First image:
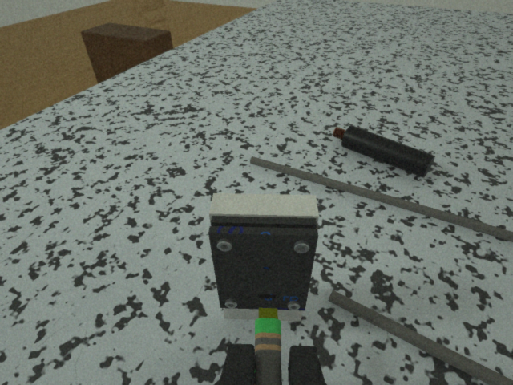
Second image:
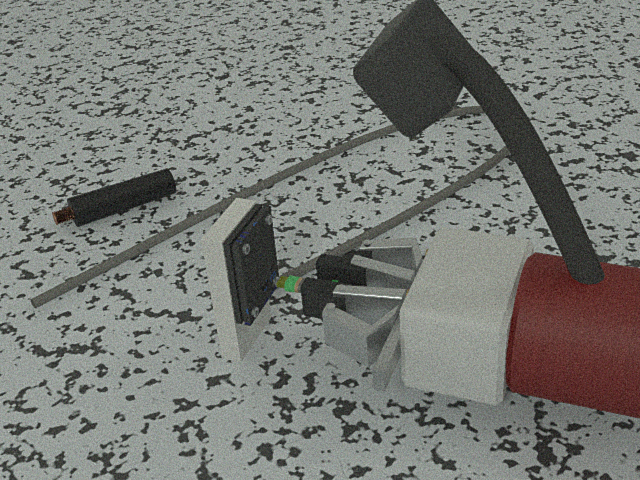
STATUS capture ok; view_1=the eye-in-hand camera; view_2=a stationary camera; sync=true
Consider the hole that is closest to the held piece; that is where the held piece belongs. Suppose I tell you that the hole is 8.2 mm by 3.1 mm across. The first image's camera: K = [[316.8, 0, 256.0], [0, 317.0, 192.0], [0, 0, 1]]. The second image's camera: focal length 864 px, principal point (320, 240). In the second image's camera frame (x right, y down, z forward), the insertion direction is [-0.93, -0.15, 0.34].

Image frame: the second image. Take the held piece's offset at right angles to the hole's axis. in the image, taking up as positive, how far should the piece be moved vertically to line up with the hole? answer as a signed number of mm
-3.4 mm

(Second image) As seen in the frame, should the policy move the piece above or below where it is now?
Below

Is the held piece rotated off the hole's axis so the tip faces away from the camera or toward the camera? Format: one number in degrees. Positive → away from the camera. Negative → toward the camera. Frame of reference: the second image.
-0.2

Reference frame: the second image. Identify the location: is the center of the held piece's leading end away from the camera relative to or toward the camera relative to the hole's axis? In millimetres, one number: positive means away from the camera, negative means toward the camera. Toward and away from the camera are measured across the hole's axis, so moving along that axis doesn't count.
-2.2

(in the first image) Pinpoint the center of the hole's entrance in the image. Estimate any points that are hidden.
(267, 296)

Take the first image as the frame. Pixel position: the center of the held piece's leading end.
(267, 309)

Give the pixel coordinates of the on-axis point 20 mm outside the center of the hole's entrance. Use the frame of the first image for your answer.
(266, 343)

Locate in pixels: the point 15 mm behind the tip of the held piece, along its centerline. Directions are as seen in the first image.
(268, 347)

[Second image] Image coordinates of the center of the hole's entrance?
(265, 285)

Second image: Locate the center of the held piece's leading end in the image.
(278, 281)

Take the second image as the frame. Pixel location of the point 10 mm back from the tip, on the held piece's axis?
(296, 284)

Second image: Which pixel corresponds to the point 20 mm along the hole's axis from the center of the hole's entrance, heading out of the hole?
(299, 292)

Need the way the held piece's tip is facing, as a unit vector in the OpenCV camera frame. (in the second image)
[-0.93, -0.13, 0.33]

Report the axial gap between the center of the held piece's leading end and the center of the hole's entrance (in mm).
8.4

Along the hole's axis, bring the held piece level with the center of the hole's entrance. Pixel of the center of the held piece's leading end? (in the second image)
(264, 279)

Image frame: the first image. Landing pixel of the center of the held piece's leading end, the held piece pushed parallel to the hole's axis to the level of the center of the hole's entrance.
(268, 291)

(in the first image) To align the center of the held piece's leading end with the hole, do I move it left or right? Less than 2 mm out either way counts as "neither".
neither
